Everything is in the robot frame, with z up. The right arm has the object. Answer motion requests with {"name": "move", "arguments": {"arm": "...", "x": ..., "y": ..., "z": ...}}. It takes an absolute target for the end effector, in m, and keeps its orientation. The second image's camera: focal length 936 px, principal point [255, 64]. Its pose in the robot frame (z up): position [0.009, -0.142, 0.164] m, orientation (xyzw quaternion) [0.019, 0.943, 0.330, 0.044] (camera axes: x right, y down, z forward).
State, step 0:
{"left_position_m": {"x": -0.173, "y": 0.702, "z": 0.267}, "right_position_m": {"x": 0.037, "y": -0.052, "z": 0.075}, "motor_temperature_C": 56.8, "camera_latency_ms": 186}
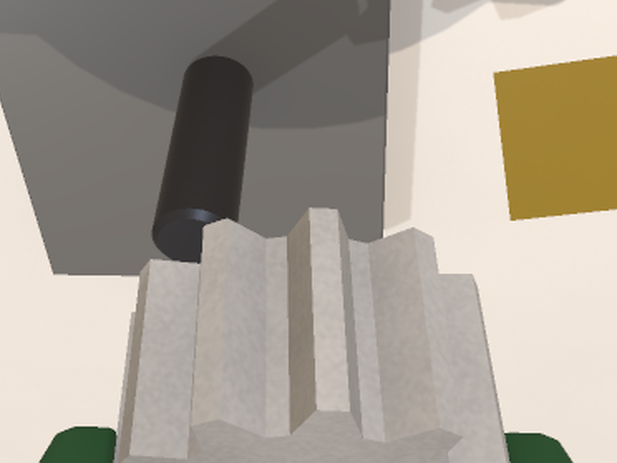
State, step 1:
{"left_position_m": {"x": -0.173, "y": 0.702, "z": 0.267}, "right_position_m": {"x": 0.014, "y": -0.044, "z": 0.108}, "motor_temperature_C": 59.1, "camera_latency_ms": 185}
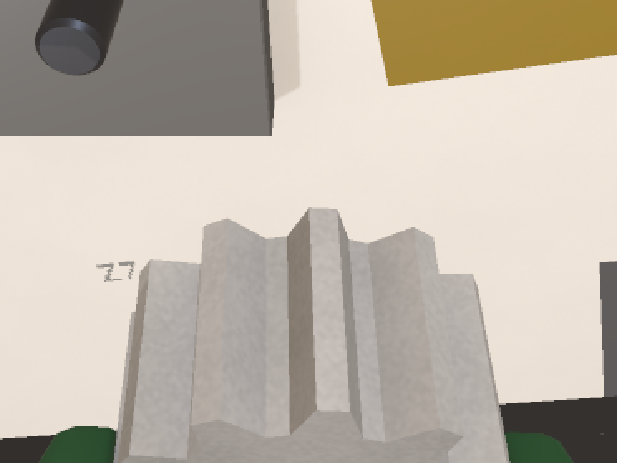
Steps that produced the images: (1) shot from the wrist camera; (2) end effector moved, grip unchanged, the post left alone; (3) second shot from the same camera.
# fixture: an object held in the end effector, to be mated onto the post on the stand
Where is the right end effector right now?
{"x": 0.014, "y": -0.044, "z": 0.108}

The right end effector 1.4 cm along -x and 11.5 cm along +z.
{"name": "move", "arguments": {"arm": "right", "x": 0.000, "y": -0.044, "z": 0.223}}
